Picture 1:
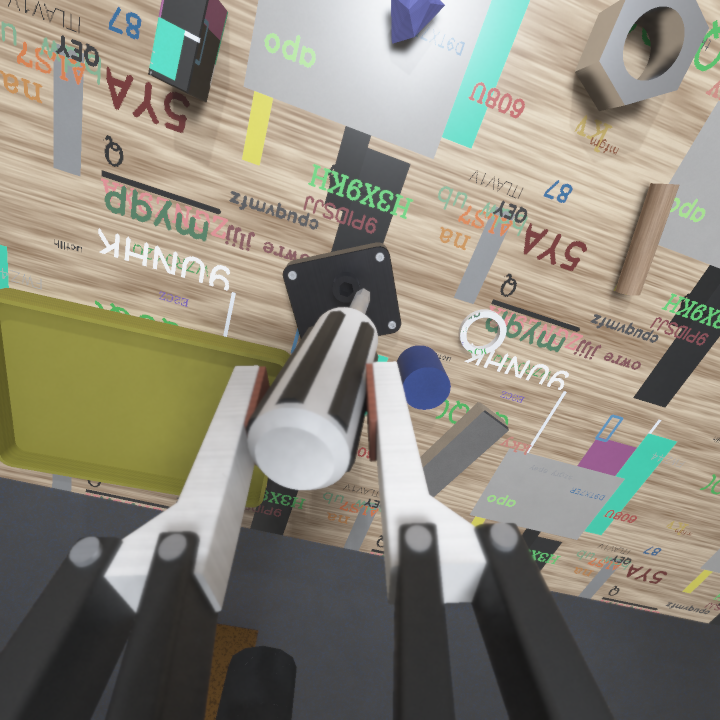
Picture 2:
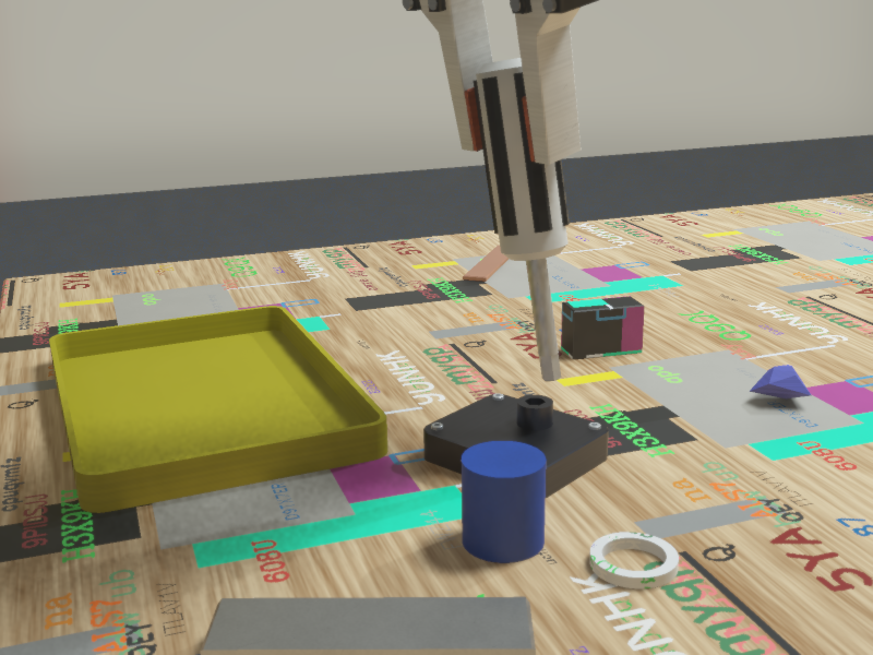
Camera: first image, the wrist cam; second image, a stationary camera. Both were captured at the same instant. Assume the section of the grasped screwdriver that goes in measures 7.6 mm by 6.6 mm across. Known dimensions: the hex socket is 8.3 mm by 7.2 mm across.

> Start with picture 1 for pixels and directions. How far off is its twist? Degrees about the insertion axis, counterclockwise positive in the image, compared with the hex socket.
-10.4
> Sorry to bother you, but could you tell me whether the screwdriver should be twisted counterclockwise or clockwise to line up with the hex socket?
Counterclockwise
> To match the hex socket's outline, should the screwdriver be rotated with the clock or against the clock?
against
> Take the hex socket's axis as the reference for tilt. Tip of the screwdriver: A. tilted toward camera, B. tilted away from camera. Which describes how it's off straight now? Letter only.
A
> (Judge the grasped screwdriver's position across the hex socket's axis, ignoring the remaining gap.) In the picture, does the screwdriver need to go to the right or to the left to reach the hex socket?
It needs to go to the left.
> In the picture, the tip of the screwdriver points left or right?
right
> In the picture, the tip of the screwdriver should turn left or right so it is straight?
left
